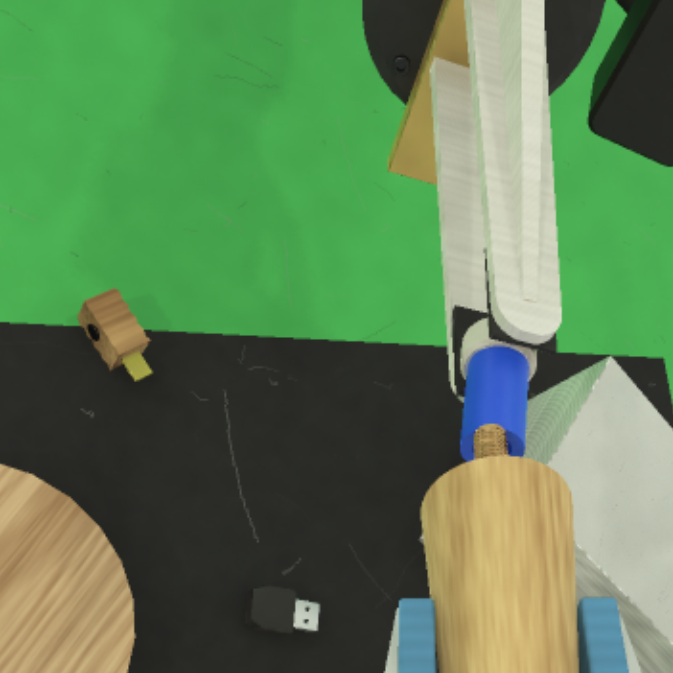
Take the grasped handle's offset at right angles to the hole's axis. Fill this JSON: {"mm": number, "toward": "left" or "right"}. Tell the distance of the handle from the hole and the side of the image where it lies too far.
{"mm": 0.7, "toward": "left"}

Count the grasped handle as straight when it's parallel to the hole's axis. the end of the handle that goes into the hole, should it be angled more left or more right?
right

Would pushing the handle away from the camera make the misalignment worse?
No

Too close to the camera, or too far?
Too close.

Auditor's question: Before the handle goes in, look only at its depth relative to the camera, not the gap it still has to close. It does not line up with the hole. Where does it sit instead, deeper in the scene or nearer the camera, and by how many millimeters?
Nearer the camera, 6.3 mm

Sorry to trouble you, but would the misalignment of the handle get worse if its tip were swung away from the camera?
Yes

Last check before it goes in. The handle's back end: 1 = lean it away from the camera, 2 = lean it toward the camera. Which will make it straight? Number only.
1
